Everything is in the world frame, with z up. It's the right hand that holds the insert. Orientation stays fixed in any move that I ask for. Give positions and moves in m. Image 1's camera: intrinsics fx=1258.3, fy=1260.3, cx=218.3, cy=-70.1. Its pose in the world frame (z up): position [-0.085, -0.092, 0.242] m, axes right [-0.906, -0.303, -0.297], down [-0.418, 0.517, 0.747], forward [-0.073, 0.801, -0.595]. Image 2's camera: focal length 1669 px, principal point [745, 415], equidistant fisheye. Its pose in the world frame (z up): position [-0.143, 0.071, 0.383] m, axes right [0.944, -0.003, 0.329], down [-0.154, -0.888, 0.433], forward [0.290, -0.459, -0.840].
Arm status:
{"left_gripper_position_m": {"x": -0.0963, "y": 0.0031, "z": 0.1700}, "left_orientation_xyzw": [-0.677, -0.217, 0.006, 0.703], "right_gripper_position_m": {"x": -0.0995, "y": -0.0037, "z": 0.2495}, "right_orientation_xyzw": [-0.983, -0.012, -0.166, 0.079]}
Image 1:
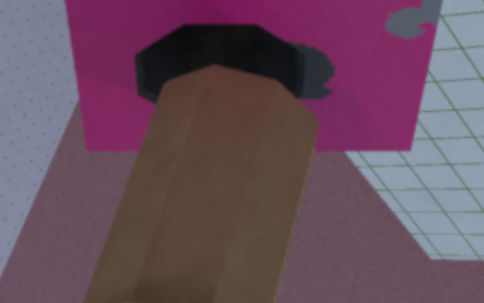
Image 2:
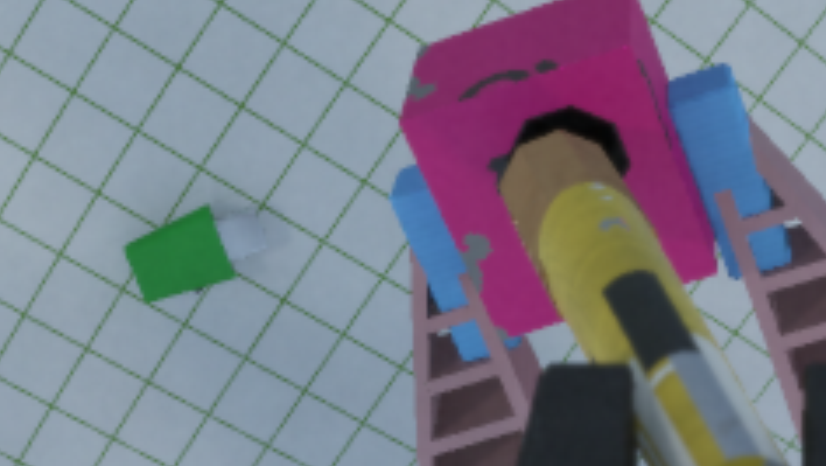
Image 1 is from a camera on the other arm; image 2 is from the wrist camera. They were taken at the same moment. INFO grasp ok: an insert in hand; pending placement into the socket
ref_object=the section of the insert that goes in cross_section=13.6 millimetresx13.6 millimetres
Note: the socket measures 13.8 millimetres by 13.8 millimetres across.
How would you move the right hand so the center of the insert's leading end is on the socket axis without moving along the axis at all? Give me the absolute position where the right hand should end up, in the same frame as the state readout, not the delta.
{"x": -0.0979, "y": -0.0031, "z": 0.2500}
